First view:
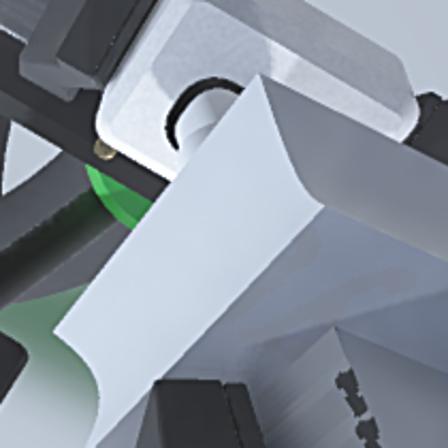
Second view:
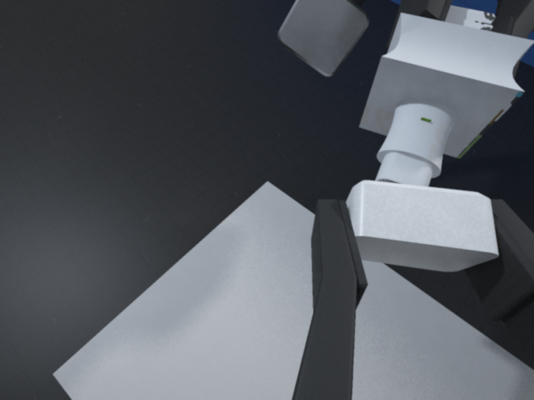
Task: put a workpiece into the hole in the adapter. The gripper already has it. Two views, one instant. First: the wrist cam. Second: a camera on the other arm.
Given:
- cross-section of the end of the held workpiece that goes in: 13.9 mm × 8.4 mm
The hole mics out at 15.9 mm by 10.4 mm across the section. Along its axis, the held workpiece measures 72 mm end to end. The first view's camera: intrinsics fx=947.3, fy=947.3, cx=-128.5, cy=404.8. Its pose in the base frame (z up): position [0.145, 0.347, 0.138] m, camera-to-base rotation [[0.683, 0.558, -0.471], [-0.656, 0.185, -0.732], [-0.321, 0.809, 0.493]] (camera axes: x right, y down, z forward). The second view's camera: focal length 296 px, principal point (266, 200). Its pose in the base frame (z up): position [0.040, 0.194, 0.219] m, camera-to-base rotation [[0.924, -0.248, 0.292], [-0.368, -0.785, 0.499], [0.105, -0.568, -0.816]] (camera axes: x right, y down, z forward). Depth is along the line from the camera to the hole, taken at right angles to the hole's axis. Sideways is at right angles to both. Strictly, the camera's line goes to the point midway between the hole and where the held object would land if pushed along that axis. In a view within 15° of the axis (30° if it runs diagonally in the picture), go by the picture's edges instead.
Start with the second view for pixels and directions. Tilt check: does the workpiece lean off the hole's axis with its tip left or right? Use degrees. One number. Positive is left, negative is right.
16

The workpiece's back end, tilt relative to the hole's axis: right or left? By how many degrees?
16° right

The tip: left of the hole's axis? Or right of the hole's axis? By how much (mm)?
1.5 mm left

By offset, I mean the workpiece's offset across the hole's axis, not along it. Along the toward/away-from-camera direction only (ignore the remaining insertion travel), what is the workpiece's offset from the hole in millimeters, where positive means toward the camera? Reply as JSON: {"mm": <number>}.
{"mm": -1.0}

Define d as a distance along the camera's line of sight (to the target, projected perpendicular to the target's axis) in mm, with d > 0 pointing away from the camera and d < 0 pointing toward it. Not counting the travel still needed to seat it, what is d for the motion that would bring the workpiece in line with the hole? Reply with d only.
-1.0

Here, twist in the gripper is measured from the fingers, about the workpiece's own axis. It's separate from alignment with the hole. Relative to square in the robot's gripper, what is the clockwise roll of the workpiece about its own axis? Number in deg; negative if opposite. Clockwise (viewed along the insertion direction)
25

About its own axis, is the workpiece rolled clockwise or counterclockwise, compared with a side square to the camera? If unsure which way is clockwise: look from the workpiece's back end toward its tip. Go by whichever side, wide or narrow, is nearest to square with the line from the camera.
Counterclockwise

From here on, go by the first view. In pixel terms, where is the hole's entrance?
(231, 133)

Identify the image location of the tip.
(231, 129)

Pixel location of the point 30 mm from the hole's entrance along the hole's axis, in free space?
(227, 247)

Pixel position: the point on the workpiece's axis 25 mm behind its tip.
(282, 252)

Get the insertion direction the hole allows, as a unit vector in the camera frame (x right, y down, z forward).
[0.29, -0.60, 0.74]

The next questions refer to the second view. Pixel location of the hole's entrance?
(404, 197)

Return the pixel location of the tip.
(398, 190)

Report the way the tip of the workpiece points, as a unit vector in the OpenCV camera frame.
[-0.43, 0.84, -0.32]

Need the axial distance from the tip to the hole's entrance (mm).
2.9

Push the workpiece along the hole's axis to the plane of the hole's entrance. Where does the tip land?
(398, 199)

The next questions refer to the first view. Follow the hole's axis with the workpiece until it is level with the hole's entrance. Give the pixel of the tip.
(231, 120)
